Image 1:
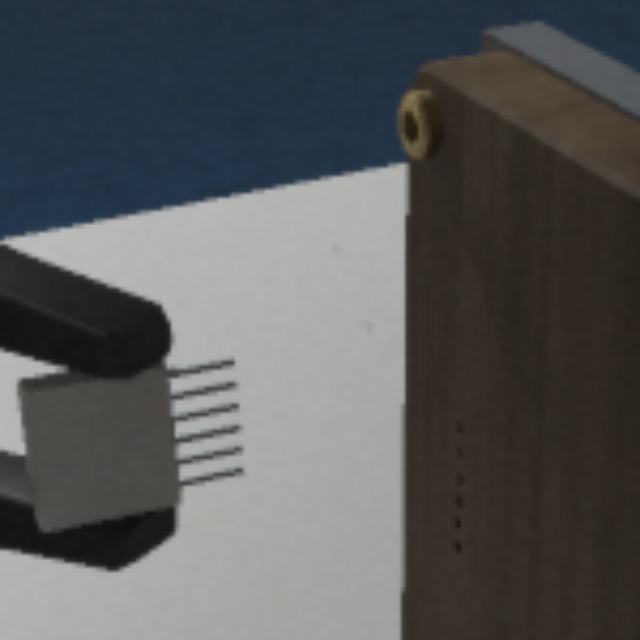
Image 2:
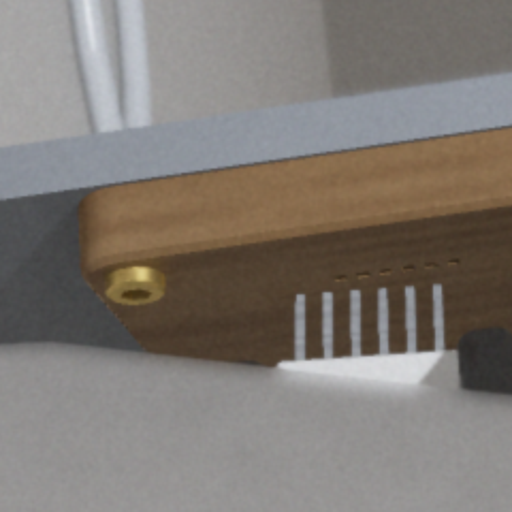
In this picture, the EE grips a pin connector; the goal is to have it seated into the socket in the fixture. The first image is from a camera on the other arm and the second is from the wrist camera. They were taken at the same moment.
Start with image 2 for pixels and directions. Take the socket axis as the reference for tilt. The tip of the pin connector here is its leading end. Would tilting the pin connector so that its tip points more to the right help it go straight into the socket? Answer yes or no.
no
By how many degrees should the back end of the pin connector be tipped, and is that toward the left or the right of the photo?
4°, toward the right.
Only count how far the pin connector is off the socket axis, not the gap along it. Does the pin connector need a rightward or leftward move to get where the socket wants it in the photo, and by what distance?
Rightward, 3.1 mm
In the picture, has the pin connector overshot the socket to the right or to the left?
It has overshot to the left.
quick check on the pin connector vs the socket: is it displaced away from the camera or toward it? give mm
toward the camera, 26.9 mm
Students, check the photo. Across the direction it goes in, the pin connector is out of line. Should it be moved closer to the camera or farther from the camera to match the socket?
Farther
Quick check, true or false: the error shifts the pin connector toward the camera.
True
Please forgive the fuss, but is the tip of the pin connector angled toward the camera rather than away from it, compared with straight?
No
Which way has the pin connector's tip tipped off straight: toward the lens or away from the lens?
Away from the lens, by 6°.
